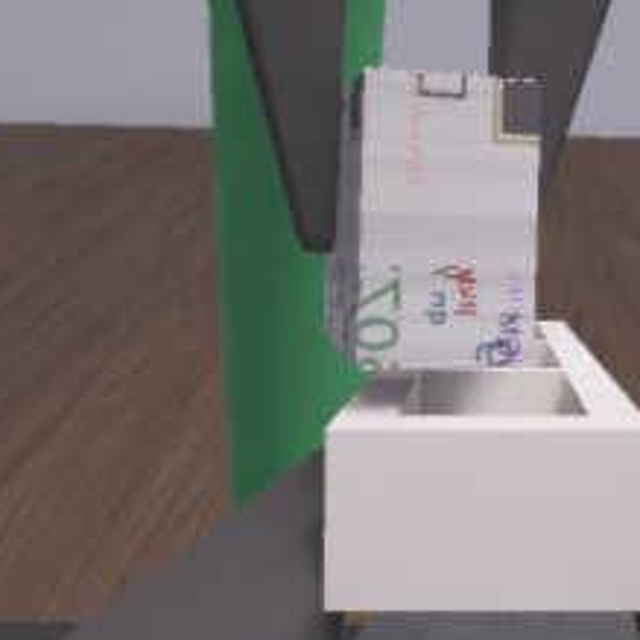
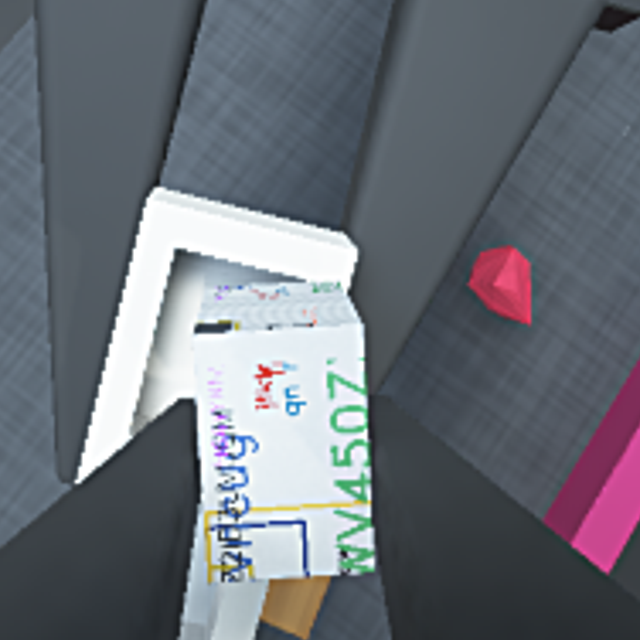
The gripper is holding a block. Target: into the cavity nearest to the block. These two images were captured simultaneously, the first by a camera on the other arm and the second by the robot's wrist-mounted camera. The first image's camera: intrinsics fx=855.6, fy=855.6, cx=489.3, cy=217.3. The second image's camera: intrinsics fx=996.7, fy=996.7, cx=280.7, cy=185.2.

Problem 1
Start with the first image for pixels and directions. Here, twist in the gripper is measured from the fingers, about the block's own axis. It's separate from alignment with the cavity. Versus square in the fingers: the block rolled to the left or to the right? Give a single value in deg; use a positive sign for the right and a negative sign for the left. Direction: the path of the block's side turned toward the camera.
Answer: 3
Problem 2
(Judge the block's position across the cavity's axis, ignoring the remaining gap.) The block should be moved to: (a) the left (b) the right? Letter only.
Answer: b
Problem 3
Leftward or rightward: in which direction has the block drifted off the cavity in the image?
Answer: Leftward
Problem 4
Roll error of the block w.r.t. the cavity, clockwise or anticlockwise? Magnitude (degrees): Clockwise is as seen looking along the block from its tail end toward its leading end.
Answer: 18° anticlockwise
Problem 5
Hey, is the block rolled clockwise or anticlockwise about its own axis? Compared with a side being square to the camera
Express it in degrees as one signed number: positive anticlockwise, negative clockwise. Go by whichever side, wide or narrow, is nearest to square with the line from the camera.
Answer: 13
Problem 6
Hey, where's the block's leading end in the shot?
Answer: (417, 347)
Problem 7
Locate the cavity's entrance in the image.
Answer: (493, 390)
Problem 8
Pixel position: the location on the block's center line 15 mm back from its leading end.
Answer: (421, 211)
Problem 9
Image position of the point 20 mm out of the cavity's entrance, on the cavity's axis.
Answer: (493, 210)
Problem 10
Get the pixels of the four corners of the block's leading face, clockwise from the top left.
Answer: (323, 332), (461, 330), (532, 365), (356, 370)
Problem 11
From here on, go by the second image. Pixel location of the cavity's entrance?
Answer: (216, 358)
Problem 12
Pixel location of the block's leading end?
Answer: (277, 382)
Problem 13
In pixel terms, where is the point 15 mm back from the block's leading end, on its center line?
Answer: (281, 416)
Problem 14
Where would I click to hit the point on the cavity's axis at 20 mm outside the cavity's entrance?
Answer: (213, 404)
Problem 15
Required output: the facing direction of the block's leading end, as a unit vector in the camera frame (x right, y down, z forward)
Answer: [-0.03, -0.07, 1.00]
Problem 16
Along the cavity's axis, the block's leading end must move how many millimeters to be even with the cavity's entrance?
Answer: 5 mm
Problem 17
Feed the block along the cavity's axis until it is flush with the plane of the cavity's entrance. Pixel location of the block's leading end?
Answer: (276, 372)
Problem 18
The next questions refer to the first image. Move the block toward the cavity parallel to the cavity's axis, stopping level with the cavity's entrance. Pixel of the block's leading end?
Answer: (417, 390)
